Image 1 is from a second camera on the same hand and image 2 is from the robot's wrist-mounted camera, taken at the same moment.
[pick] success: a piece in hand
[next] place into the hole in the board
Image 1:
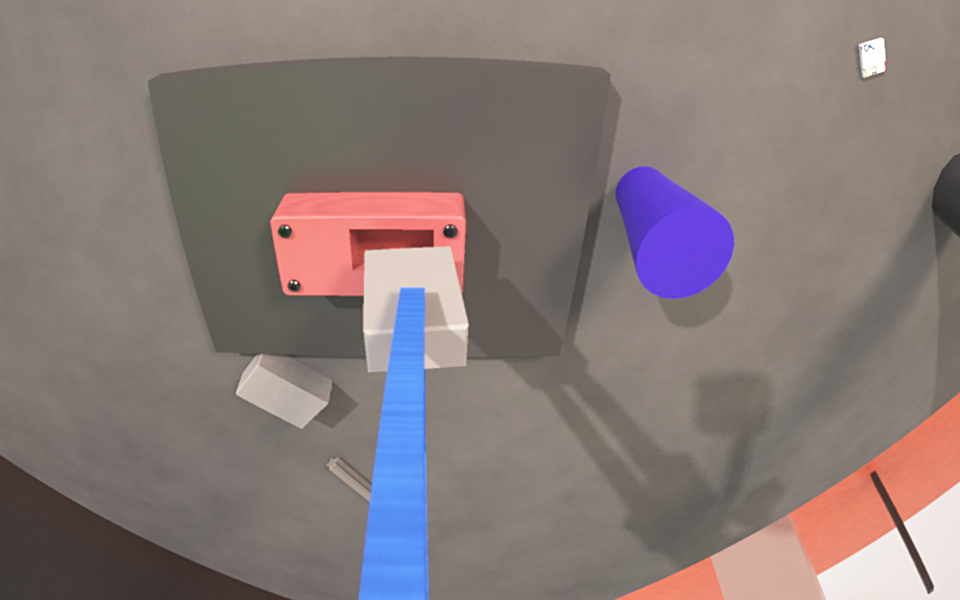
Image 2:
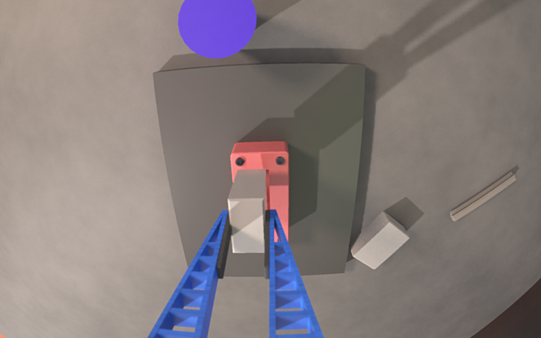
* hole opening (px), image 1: (391,250)
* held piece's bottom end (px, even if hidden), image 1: (407,266)
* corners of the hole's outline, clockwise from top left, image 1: (348,229), (433,229), (433,270), (352,270)
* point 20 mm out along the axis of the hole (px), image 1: (387,281)
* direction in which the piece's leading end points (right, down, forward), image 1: [-0.16, -0.60, 0.79]
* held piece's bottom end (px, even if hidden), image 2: (252,191)
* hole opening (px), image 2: (255,191)
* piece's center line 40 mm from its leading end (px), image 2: (248,224)
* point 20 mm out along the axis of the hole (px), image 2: (254,208)
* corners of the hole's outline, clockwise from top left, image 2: (239,170), (268,169), (270,211), (243,212)
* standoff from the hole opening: 12 mm
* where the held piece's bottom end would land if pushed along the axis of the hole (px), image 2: (253,182)
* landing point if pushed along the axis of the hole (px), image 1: (409,248)
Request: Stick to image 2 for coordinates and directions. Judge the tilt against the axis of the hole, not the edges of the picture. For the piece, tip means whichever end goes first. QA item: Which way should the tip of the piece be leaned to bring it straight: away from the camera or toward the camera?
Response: The tip should be leaned 6° toward the camera.
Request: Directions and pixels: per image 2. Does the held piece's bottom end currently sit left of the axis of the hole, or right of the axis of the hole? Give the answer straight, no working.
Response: left
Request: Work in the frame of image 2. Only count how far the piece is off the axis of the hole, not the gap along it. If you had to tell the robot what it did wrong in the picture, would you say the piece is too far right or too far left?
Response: I'd say it's too far left.
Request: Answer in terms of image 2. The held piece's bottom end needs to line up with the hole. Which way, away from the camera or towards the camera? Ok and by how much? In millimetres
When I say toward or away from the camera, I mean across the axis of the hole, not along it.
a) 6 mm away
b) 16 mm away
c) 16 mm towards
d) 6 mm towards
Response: a
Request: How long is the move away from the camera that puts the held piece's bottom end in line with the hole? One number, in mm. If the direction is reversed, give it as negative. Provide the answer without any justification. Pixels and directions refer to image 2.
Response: 6
